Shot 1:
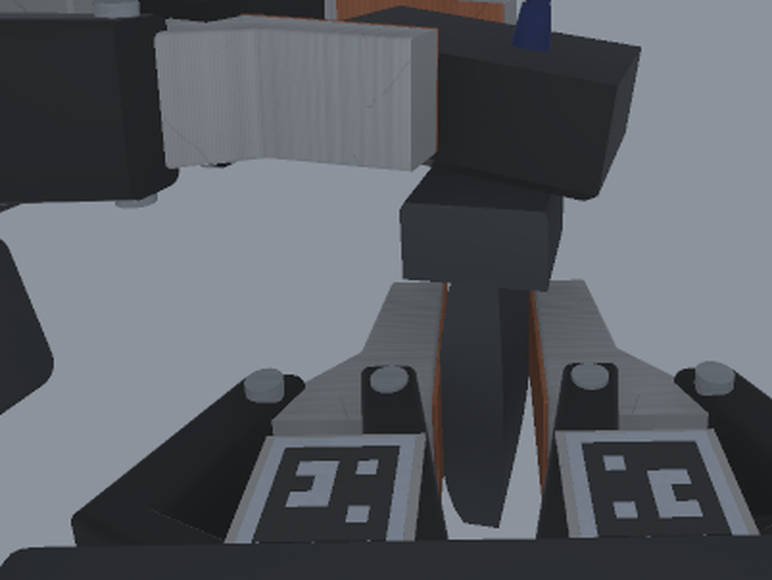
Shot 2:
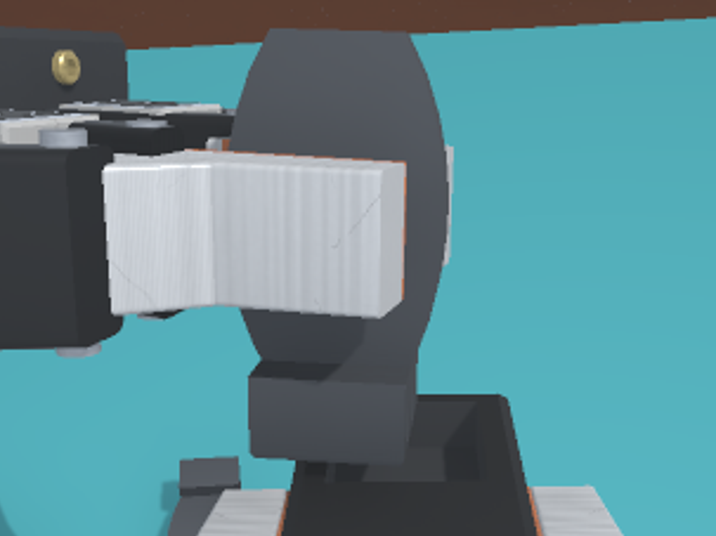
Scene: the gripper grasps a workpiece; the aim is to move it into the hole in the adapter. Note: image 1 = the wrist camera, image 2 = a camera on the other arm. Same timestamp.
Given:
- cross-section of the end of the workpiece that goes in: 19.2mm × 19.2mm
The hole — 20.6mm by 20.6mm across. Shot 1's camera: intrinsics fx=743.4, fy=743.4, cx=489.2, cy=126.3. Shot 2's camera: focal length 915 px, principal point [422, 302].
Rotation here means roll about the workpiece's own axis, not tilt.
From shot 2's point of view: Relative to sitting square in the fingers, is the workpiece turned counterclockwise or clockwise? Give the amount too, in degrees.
12 deg counterclockwise

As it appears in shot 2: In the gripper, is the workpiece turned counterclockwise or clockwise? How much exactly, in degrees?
12 deg counterclockwise
